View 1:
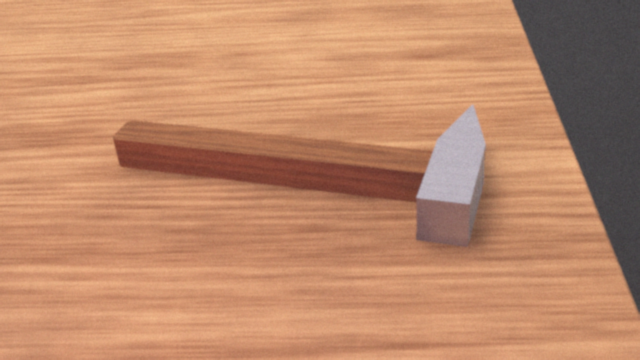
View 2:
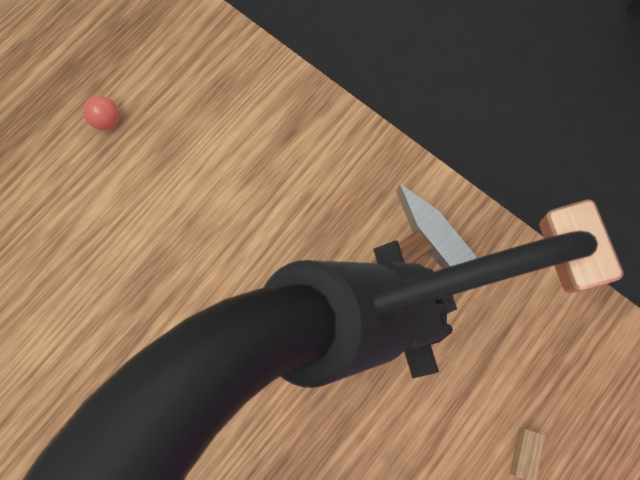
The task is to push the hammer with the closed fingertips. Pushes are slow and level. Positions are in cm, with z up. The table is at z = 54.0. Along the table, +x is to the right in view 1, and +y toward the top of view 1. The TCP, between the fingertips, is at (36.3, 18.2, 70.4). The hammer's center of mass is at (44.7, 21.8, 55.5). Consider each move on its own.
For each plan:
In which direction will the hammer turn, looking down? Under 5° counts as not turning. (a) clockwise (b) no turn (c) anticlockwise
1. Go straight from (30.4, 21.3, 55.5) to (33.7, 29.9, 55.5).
a
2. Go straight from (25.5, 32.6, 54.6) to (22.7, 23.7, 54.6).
c
